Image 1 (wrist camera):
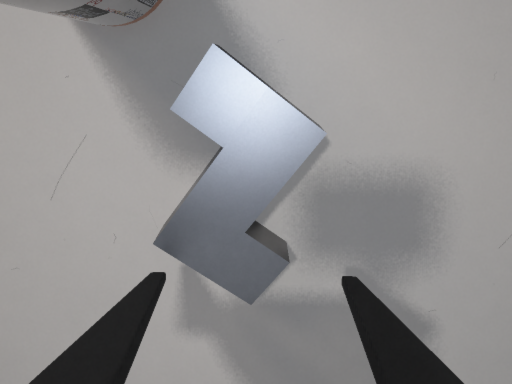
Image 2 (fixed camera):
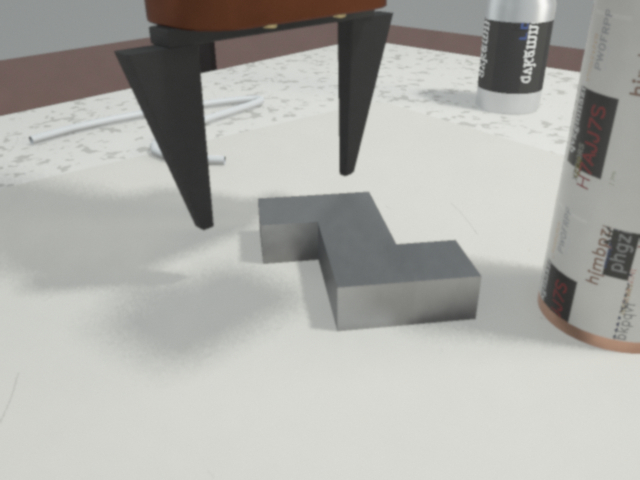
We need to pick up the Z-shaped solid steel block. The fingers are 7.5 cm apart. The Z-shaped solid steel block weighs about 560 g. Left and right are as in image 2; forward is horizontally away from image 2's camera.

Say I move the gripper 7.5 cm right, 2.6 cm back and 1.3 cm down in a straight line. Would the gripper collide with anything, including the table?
Yes
